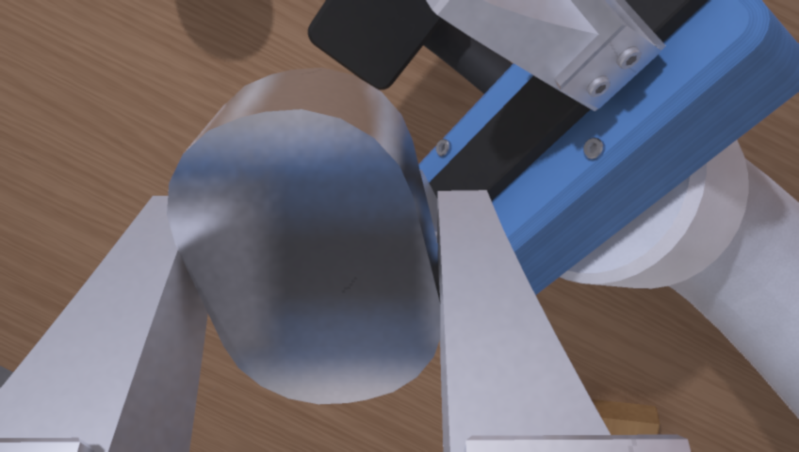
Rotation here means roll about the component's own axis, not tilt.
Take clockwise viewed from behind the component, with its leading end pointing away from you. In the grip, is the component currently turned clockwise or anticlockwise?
Anticlockwise
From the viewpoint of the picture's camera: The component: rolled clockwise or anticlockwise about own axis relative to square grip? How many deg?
12 deg anticlockwise
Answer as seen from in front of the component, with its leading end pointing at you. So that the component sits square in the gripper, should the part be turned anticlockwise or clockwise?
Anticlockwise
